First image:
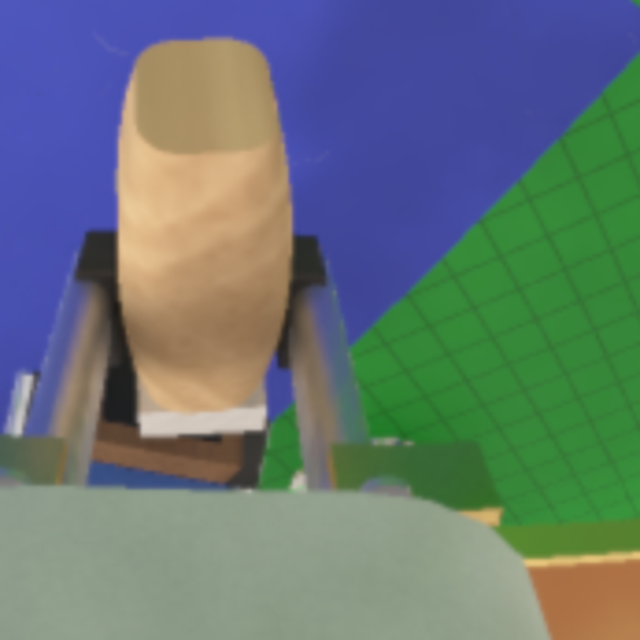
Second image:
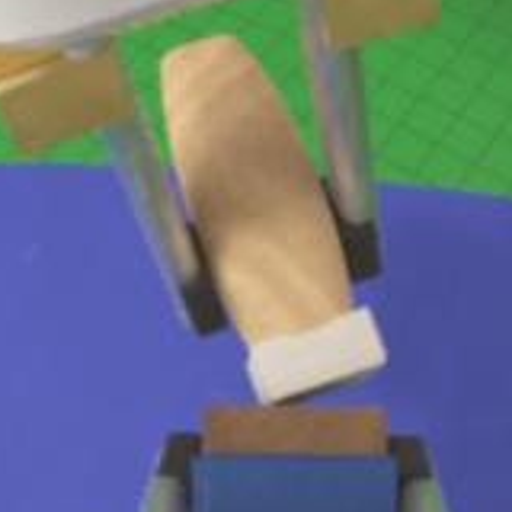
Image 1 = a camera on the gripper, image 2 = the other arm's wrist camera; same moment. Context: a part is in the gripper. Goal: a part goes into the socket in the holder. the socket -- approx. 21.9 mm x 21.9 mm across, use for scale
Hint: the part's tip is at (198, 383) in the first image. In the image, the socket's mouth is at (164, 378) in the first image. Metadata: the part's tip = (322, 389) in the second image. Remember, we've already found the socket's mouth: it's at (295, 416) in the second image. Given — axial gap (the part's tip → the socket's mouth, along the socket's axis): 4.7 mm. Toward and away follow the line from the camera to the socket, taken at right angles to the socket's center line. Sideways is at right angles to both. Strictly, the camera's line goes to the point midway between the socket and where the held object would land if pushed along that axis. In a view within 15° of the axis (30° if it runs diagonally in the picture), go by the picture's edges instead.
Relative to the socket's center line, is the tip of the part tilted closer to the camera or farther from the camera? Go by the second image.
farther
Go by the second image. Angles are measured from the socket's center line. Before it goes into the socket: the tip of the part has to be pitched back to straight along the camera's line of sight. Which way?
Toward the lens
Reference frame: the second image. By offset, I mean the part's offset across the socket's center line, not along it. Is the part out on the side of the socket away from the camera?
No
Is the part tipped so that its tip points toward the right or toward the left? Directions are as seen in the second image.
Its tip points toward the right.
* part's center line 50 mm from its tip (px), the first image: (201, 208)
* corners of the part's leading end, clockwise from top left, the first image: (140, 338), (249, 333), (259, 430), (144, 436)
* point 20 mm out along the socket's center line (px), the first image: (203, 322)
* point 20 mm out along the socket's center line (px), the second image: (296, 312)
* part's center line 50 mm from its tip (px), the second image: (234, 154)
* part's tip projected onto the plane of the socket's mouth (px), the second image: (322, 414)
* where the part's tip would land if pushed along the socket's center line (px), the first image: (189, 395)
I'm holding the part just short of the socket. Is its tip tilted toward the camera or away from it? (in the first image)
Away from the camera.
